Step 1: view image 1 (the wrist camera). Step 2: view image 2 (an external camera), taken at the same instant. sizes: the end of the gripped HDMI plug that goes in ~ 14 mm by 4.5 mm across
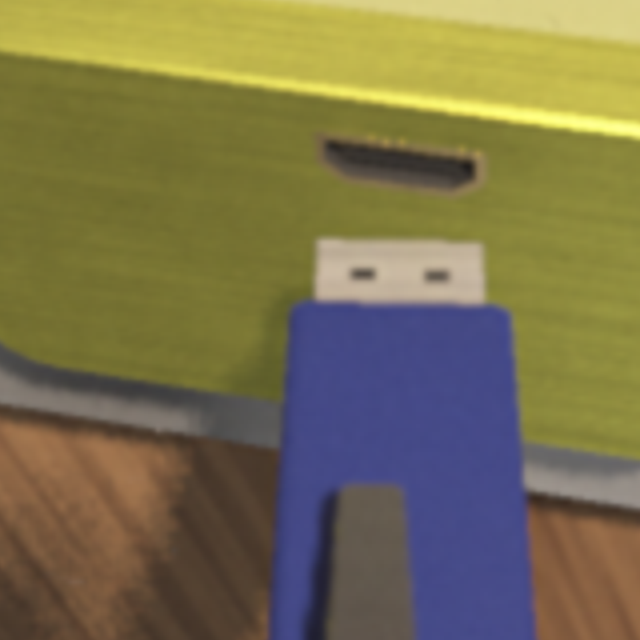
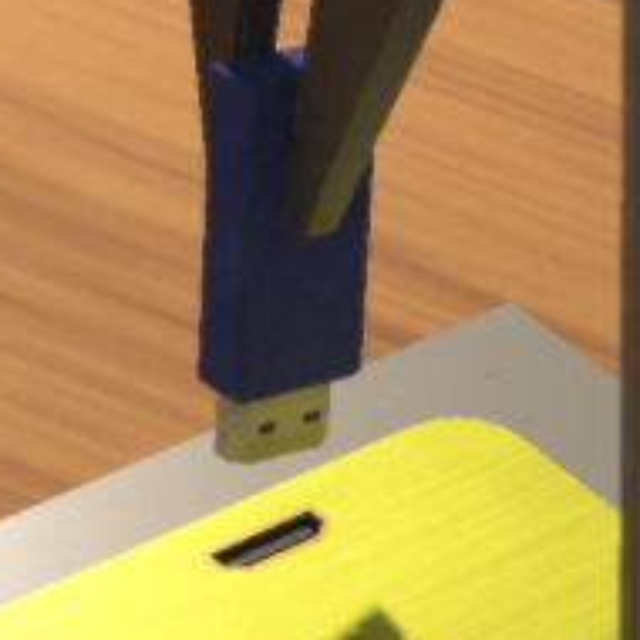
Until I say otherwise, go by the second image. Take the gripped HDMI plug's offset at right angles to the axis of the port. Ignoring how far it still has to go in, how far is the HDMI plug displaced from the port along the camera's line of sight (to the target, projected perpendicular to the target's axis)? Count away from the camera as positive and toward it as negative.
+2.1 mm

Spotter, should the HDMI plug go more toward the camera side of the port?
Yes

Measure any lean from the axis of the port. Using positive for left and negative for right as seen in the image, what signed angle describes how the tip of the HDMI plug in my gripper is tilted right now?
4°

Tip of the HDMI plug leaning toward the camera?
Yes

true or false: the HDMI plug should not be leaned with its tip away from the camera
false

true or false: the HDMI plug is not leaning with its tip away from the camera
true

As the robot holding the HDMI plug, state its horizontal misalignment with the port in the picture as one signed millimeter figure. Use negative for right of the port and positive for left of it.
-0.9 mm

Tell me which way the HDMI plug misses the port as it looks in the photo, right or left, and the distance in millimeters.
Right, 0.9 millimeters

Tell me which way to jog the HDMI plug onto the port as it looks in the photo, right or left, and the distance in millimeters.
Left, 0.9 millimeters
